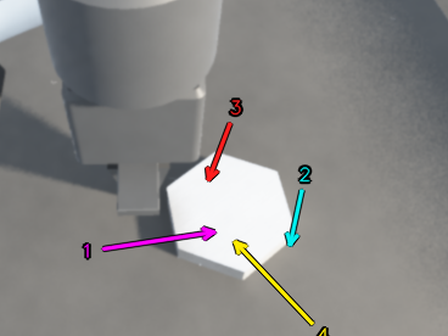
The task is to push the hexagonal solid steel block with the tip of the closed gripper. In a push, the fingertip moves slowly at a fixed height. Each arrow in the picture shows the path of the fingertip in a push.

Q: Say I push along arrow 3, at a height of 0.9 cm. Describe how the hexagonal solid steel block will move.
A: It slides, and turns counterclockwise by about 20° (seen from above).
